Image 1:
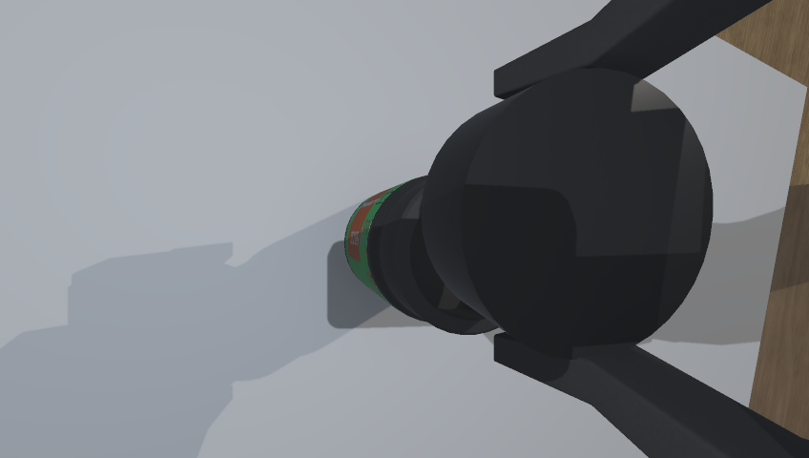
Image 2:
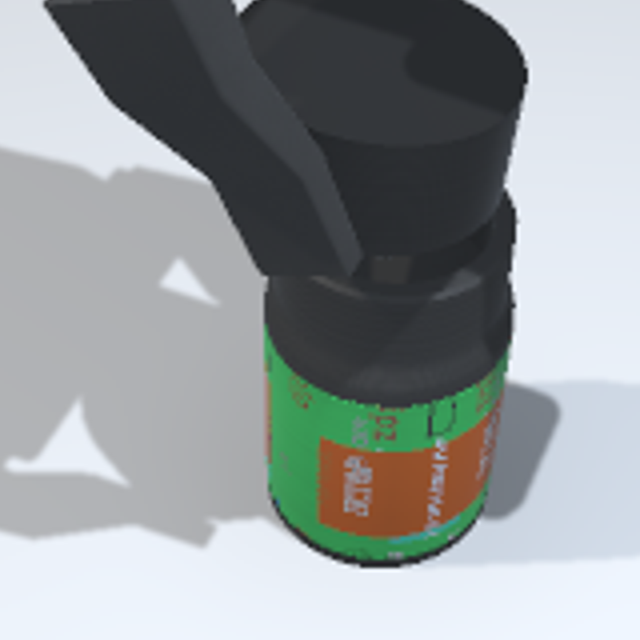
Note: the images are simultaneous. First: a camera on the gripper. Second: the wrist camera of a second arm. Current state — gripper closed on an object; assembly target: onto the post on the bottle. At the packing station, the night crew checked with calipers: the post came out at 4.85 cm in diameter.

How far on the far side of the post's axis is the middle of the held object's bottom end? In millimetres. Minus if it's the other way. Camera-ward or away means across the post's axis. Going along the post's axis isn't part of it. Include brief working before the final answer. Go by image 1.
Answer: Image 1: leading end at (525, 212), post at (474, 252)
Image 2: leading end at (362, 162), post at (395, 211)
Let g be the gap along the axis, d the offset away from image 1's camera, and s the offset downward in image 1
s ≈ -10.9 mm
In image 1 it looks 10.9 mm out along the axis: 0.45 g + 0.89 d + 0.09 s = 10.9
In image 2 it looks 8.6 mm out along the axis: 0.73 g + 0.24 d + 0.64 s = 8.6
Solving: g = 20.3 mm, d = 3.1 mm
=> +3.1
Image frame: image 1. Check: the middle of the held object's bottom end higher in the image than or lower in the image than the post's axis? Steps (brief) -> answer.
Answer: Leading end at (525, 212), post at (474, 252)
Gap along the axis ≈ 20.3 mm
Pushed straight on, it lands at (485, 215)
Its miss has a component of 37.4 px up in the image
Scale that way ≈ 3.42 px/mm
Offset = 37.4 / 3.42 = 10.9 mm
=> Higher
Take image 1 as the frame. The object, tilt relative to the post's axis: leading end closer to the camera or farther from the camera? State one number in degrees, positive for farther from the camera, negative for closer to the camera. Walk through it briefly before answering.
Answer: Leading end at (525, 212)
20 mm back along its center line: (580, 217)
If it were straight, that would be at (585, 208)
The difference has a component of 4.6 px closer to the camera
At about 4.29 px/mm, that's 4.6 / 4.29 = 1.1 mm
Its back end leans asin(1.1 / 20) = 3° that way, so its leading end points farther from the camera
=> +3
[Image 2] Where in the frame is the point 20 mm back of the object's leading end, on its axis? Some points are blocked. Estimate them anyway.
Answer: (375, 74)
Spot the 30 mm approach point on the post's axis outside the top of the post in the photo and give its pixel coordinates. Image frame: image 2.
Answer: (403, 93)
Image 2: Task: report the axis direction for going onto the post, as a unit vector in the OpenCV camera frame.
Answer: [-0.02, 0.68, 0.73]
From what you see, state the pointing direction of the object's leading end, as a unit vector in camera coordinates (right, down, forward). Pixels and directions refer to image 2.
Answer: [-0.11, 0.72, 0.69]
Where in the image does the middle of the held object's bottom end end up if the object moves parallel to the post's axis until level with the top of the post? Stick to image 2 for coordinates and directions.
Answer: (359, 241)
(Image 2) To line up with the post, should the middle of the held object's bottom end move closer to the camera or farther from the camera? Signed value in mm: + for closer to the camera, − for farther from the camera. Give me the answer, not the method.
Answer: -9.0
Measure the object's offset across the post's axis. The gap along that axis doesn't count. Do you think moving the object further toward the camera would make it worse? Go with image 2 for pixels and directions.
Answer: Yes
